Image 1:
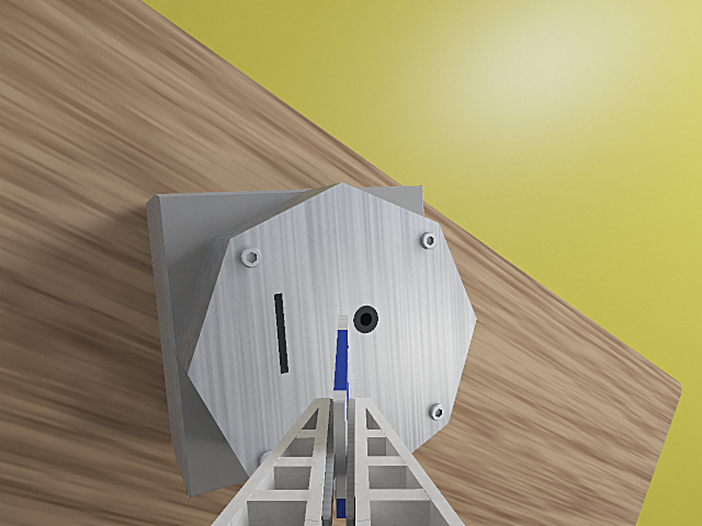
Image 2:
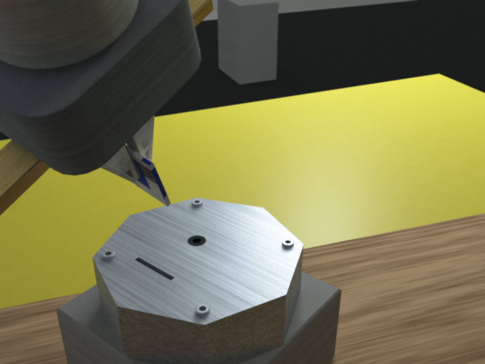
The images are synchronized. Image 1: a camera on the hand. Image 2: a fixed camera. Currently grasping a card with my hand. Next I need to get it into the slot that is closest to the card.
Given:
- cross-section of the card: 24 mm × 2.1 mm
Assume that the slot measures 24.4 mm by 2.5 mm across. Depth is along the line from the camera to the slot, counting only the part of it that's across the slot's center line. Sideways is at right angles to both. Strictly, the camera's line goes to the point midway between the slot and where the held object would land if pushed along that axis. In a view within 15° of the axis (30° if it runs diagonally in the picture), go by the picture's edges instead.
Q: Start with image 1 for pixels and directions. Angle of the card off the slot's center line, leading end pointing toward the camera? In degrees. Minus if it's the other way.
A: -14
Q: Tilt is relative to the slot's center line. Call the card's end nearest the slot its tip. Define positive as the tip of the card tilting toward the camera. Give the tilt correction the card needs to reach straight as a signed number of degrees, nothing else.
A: 14
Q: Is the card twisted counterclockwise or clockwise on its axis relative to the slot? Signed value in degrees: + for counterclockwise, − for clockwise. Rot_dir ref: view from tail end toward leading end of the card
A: 0
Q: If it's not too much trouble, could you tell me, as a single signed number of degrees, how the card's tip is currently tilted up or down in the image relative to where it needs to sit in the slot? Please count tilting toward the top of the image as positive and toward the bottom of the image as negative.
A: +27°
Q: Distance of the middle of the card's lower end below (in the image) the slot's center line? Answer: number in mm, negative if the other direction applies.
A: -1.3
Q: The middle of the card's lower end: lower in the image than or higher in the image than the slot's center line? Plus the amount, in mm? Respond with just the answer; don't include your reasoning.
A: Higher, 1.3 mm
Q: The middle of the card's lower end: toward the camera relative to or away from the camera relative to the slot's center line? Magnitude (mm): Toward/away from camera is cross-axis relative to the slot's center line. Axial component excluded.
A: Away, 0.9 mm
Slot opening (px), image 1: (281, 333)
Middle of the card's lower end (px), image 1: (344, 362)
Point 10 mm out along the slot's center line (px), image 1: (292, 340)
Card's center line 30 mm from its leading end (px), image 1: (341, 454)
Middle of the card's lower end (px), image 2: (148, 191)
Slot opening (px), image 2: (154, 268)
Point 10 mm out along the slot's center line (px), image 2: (152, 250)
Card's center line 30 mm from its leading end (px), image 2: (129, 152)
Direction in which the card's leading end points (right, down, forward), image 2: [0.10, 0.51, 0.86]
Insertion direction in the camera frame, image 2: [0.00, 0.87, 0.48]
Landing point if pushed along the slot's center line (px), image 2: (155, 266)
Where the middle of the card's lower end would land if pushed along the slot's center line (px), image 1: (286, 331)
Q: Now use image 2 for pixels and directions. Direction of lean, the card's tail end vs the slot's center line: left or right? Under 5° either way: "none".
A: Left
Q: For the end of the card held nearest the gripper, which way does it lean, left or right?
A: left
